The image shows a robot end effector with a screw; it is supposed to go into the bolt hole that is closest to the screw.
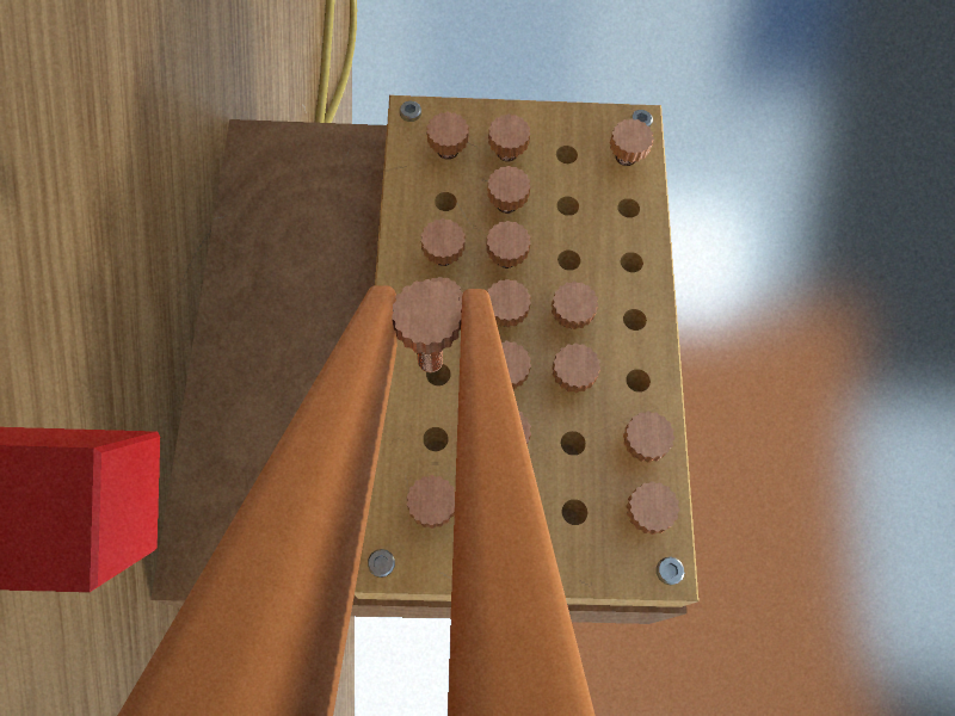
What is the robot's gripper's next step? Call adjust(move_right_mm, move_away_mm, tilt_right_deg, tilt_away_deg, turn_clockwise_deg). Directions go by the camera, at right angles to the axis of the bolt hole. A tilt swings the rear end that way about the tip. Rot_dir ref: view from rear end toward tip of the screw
adjust(0.0, 0.1, 0, 0, 0)
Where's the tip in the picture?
(430, 361)
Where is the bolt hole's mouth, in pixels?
(435, 439)
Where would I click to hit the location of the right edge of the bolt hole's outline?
(448, 438)
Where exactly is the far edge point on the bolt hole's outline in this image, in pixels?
(434, 427)
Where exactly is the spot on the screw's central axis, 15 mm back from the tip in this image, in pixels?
(427, 321)
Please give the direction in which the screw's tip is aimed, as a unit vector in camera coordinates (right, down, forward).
[-0.03, 0.37, 0.93]
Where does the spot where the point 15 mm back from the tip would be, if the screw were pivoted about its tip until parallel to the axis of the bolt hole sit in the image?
(427, 321)
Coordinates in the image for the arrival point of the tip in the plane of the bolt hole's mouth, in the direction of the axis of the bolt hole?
(435, 439)
